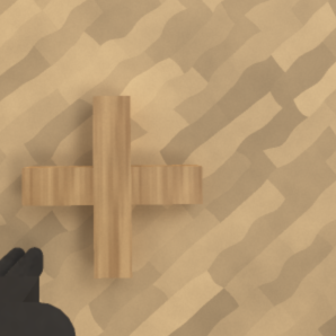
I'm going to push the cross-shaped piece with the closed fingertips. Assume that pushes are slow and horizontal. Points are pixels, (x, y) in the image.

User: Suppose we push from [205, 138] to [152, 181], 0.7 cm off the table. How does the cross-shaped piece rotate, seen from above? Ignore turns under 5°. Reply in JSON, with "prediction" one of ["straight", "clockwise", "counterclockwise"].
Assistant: {"prediction": "clockwise"}
